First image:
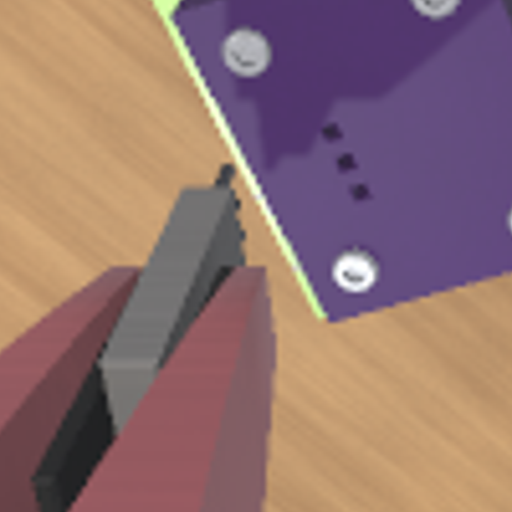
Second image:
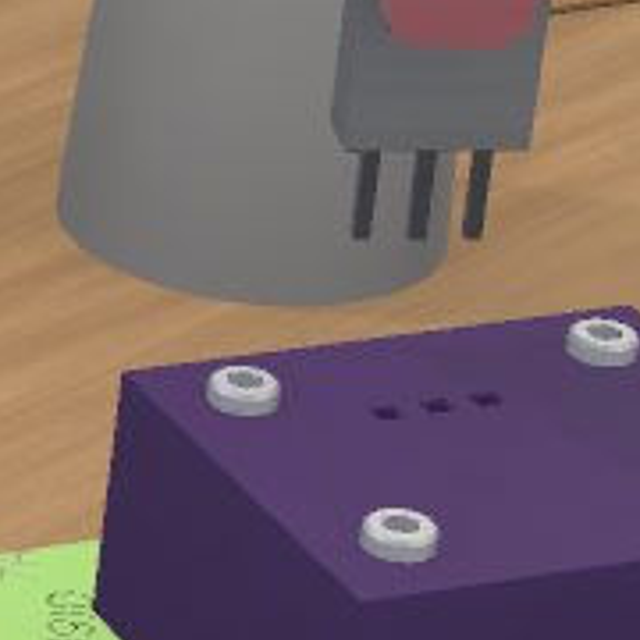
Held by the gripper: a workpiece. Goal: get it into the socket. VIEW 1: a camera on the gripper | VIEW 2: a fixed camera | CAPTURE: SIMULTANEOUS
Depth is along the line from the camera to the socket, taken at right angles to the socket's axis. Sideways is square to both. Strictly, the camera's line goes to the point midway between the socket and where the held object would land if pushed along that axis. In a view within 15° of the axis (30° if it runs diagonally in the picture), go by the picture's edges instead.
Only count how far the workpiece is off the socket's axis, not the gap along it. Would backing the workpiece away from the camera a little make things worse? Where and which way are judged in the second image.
Yes
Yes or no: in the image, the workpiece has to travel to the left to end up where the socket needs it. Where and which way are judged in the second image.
No
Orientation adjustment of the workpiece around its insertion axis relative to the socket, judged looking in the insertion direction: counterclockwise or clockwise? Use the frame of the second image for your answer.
counterclockwise
